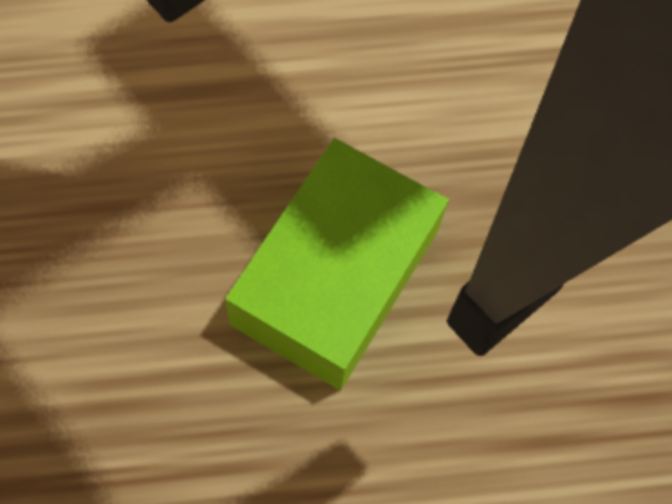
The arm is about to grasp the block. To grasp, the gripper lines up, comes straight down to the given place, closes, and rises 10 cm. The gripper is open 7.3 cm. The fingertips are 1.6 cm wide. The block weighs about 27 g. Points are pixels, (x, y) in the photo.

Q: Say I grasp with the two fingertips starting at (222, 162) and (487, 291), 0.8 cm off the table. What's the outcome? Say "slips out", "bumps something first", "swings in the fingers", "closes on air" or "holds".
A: holds
